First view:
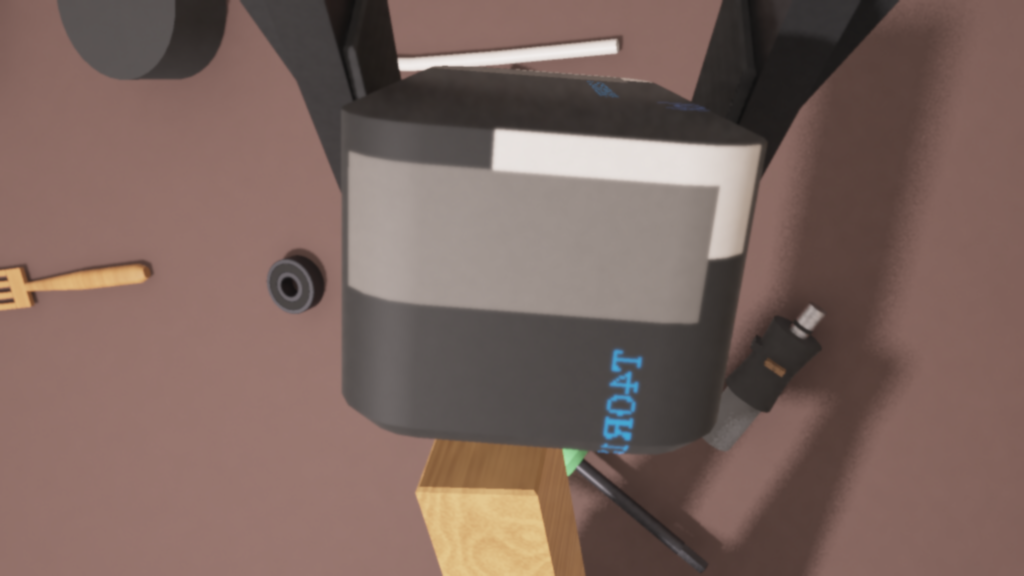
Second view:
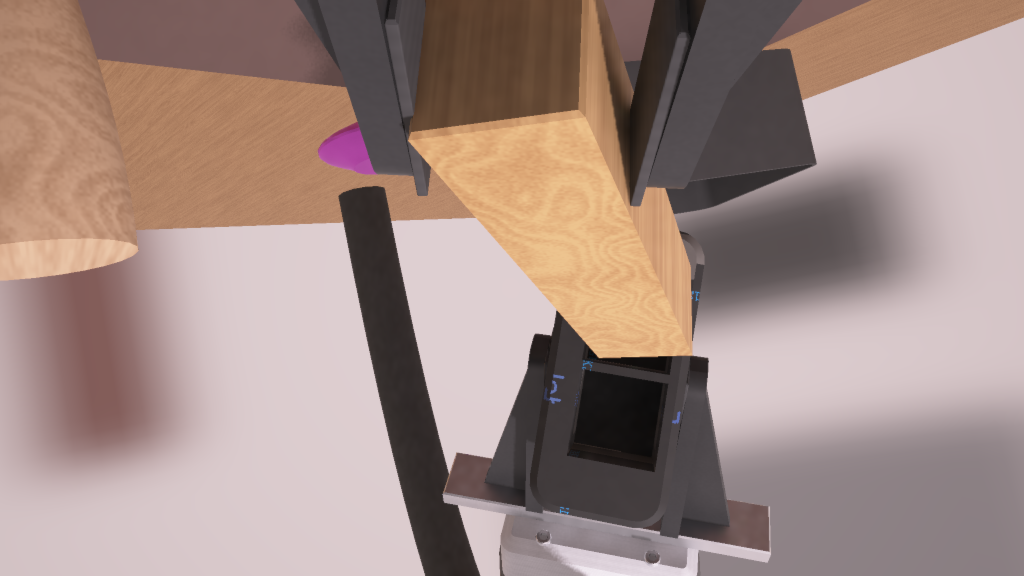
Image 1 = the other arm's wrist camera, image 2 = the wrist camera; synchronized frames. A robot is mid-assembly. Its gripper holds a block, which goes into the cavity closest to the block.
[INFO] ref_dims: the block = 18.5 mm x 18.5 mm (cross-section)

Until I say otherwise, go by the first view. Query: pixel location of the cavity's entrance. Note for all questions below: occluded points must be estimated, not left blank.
[515, 274]

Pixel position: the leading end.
[487, 445]

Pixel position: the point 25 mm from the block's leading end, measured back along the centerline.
[513, 550]

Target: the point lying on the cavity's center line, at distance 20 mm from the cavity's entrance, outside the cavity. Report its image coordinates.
[505, 402]

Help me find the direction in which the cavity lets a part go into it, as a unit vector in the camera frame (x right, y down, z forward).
[0.07, -0.94, -0.33]

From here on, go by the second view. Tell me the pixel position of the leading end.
[645, 313]

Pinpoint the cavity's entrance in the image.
[632, 324]

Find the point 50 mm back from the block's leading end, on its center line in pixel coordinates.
[587, 208]

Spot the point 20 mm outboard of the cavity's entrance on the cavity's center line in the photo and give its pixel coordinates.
[632, 321]

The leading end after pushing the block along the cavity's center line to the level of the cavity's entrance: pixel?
[642, 317]

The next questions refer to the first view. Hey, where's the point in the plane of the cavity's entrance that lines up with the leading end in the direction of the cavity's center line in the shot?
[500, 269]

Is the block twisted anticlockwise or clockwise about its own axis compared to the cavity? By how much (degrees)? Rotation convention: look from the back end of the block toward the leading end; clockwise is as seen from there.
Anticlockwise, 10°

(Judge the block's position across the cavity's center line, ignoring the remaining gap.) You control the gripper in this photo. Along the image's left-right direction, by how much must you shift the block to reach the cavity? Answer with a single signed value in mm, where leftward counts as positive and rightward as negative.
-2.2 mm

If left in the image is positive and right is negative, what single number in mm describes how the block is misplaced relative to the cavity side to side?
+2.2 mm

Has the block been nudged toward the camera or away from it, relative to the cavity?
Away from it

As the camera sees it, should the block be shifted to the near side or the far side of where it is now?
the near side

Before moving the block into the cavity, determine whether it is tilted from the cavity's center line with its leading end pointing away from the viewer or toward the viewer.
Toward

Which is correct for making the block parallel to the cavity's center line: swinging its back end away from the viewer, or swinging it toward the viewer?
Toward

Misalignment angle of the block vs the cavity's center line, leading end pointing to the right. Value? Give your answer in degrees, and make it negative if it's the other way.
-13

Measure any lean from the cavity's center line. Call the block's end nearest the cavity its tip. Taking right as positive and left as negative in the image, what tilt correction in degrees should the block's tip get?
13°
